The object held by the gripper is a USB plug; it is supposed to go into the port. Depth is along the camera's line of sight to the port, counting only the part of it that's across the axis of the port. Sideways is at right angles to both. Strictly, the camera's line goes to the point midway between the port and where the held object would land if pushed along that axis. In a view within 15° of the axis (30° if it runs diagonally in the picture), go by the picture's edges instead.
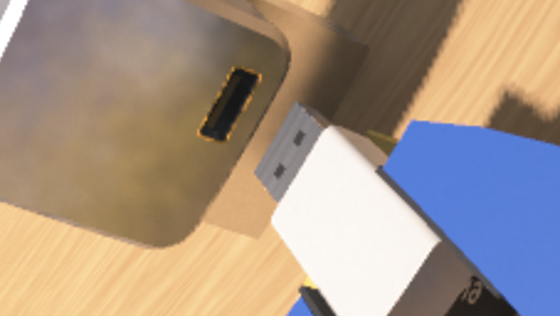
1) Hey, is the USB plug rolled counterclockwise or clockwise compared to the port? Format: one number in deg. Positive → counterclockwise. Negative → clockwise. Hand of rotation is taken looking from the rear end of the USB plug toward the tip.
-1
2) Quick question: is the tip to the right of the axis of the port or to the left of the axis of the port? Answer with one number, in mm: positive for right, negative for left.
3.1
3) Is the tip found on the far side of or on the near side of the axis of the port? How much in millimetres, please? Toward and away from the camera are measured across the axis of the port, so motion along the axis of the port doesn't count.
0.4 mm to the near side
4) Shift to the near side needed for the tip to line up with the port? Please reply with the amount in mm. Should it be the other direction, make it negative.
-0.4
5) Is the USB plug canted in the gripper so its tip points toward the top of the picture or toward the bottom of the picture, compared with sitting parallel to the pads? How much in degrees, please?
0 degrees
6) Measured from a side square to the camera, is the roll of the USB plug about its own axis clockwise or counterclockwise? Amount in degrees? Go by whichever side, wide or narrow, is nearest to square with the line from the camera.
21 degrees counterclockwise
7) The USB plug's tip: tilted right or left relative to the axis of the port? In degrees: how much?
1 degree left
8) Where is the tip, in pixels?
(285, 141)
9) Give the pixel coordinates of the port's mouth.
(229, 105)
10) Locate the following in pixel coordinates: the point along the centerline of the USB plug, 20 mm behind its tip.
(346, 211)
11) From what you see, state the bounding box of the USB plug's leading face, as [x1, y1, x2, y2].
[252, 100, 317, 181]
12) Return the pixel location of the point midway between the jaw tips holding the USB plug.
(367, 239)
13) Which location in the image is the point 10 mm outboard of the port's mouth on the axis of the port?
(251, 133)
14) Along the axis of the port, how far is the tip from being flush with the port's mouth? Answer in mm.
17.7 mm
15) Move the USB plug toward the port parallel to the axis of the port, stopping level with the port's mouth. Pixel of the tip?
(242, 91)
